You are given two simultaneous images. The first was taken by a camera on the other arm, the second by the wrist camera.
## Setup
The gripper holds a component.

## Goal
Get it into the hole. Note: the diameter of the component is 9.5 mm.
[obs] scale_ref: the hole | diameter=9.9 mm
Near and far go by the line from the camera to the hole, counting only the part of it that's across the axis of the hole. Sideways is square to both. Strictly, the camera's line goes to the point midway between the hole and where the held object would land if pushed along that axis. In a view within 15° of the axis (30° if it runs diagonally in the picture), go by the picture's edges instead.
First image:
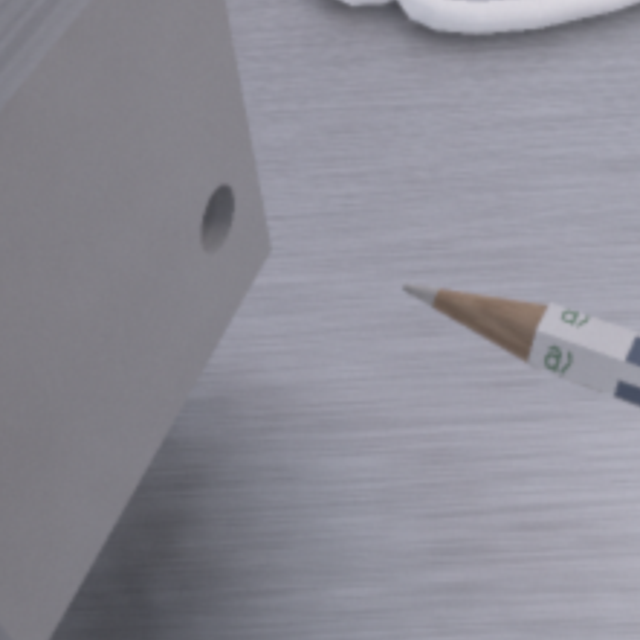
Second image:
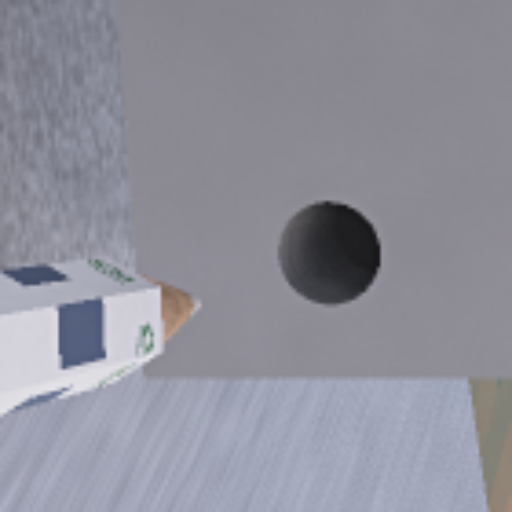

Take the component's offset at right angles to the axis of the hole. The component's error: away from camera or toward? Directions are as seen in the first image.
Away from the camera.
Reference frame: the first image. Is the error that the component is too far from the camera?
Yes
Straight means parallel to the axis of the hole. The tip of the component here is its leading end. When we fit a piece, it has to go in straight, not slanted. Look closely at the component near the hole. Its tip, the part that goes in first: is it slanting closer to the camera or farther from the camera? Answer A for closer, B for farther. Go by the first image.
B
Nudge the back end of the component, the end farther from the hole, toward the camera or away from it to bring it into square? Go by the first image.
Away from it
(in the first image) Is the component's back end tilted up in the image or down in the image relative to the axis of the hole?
Down
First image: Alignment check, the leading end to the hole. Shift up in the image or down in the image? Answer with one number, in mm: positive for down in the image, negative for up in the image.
-2.2
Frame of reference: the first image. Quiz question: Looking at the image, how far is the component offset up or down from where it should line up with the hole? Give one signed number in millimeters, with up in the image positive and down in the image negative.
-2.2 mm
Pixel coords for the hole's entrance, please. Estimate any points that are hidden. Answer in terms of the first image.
(217, 219)
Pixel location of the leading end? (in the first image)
(404, 286)
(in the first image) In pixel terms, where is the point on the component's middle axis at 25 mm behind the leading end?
(581, 349)
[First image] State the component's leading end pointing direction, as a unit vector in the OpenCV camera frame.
[-0.89, -0.33, 0.31]
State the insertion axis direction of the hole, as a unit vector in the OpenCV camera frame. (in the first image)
[-0.93, -0.26, 0.26]
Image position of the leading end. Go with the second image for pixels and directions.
(196, 302)
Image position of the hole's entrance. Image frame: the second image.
(328, 253)
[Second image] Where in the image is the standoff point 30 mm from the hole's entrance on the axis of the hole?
(230, 304)
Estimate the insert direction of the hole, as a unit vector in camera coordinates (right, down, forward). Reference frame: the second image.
[0.45, -0.18, 0.88]
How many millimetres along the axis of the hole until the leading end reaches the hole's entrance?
27.1 mm
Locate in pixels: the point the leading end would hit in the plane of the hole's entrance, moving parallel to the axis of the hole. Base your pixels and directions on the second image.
(288, 256)
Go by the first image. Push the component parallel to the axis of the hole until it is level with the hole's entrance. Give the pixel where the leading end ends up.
(223, 237)
